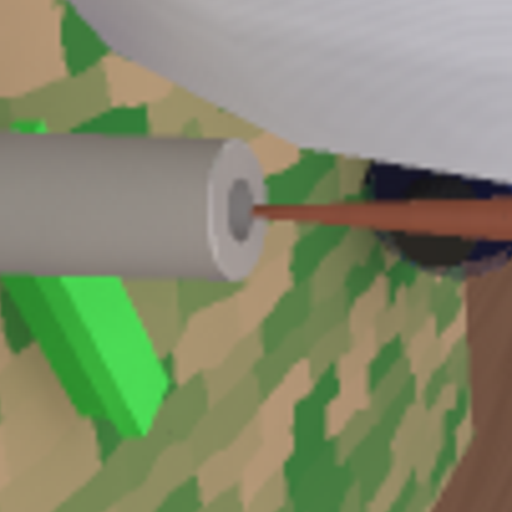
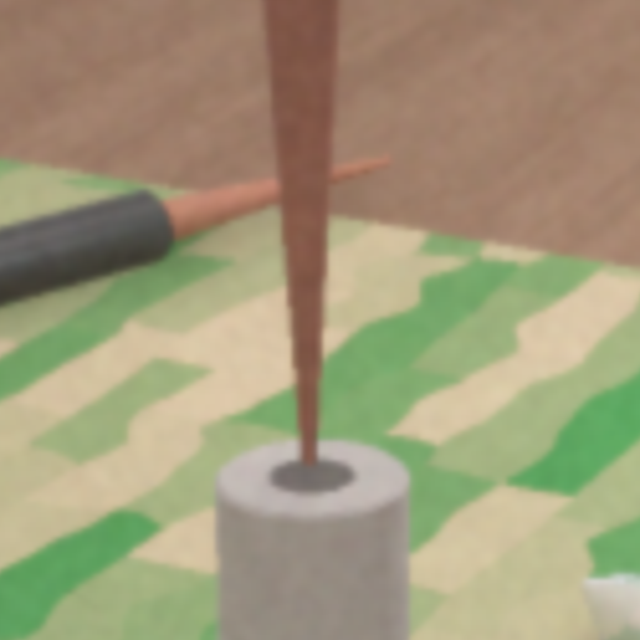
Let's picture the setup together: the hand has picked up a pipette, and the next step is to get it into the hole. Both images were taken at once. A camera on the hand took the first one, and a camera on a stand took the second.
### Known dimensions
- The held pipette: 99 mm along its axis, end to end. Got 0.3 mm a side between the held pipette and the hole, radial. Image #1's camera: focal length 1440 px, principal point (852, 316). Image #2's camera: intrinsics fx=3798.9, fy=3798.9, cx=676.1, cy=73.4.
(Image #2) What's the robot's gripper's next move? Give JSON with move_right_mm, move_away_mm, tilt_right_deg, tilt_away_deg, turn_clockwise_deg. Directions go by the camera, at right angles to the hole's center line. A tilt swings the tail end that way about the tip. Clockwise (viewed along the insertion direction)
{"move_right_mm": 0.2, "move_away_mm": 0.0, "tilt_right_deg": 0, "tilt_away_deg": 0, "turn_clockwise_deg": 0}
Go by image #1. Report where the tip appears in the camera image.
(252, 211)
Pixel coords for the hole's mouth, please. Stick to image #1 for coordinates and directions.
(240, 210)
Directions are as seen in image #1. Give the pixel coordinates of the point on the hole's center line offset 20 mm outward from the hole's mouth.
(423, 215)
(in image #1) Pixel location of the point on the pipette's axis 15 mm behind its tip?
(390, 215)
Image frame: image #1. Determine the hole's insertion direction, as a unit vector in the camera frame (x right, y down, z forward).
[-1.00, -0.03, -0.02]
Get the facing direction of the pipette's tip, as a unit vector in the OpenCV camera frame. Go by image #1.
[-1.00, -0.03, -0.02]
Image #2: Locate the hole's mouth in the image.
(312, 475)
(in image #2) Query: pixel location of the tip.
(309, 461)
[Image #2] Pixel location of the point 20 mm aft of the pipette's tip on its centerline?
(305, 225)
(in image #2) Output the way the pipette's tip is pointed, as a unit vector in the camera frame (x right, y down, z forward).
[-0.01, 0.95, 0.30]
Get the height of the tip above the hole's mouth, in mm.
1
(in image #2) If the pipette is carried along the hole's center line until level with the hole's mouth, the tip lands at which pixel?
(309, 476)
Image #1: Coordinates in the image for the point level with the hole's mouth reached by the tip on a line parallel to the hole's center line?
(241, 211)
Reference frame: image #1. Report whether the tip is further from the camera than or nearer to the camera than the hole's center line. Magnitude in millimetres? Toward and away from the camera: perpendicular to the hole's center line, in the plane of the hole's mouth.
0 mm
